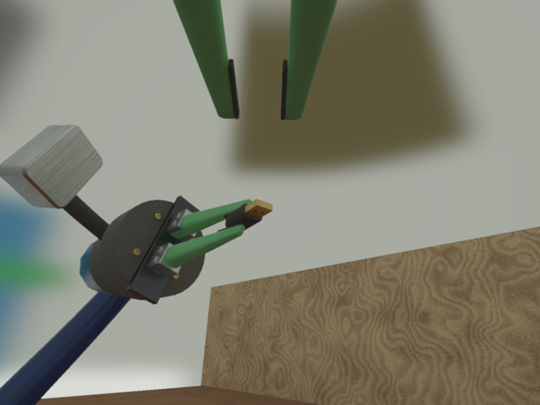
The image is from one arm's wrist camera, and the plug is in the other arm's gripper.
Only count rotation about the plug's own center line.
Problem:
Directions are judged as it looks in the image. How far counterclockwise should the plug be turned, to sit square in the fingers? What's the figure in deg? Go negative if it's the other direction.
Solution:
-17

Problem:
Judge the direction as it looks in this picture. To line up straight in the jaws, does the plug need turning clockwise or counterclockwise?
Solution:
Clockwise

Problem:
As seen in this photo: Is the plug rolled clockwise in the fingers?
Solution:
No
